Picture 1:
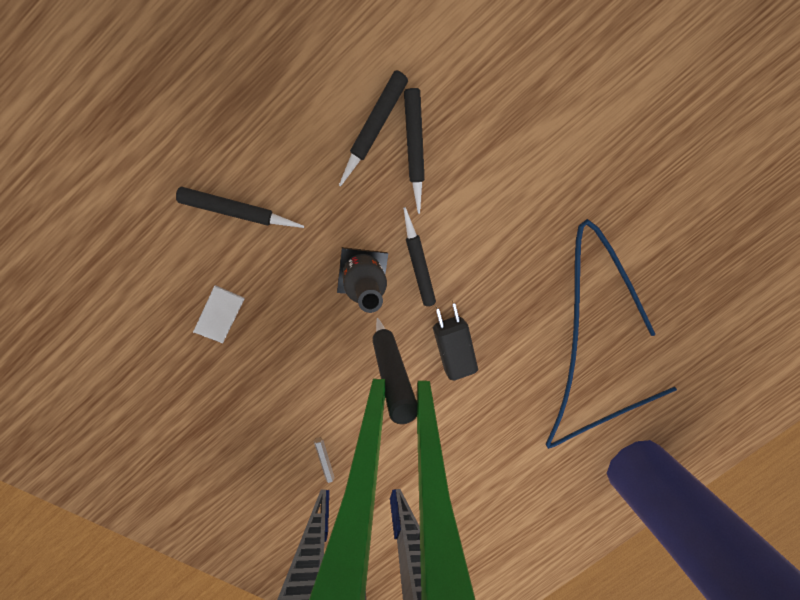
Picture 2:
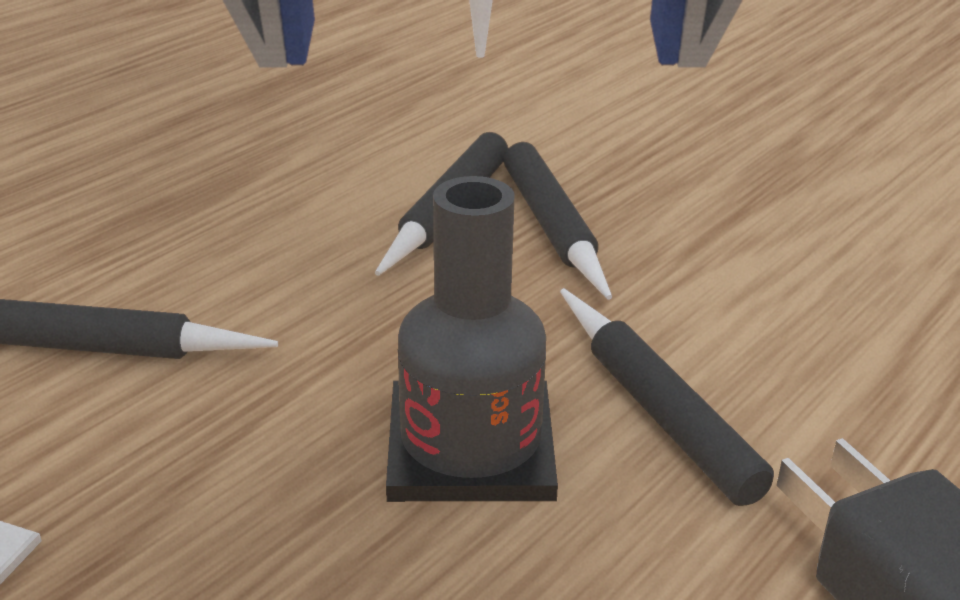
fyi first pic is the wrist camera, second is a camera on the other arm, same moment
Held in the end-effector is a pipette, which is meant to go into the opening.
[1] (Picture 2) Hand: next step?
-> It's lined up and straight, so slide it straight in.
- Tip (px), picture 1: [377, 319]
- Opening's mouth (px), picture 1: [370, 301]
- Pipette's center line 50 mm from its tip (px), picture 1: [393, 373]
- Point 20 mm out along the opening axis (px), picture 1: [374, 315]
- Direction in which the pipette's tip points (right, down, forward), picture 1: [-0.17, -0.37, 0.91]
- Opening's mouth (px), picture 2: [473, 195]
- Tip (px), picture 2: [480, 55]
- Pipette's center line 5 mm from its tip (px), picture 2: [480, 26]
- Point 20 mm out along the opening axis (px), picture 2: [475, 88]
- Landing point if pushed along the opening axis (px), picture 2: [478, 193]
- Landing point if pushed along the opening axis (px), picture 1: [372, 300]
